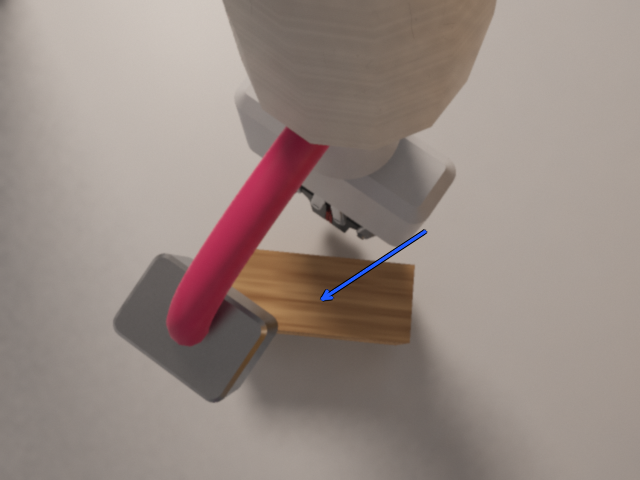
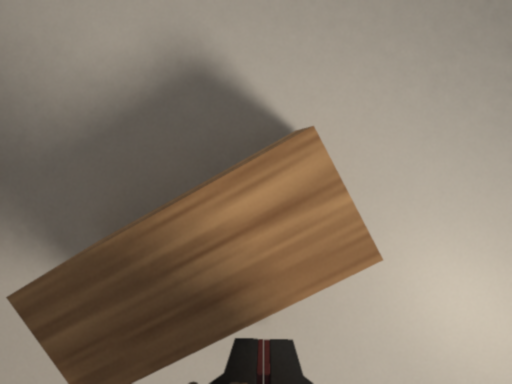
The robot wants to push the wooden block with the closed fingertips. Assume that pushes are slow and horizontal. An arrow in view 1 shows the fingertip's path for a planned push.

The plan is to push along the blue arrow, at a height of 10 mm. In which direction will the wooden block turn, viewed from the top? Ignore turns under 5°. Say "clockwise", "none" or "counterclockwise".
clockwise
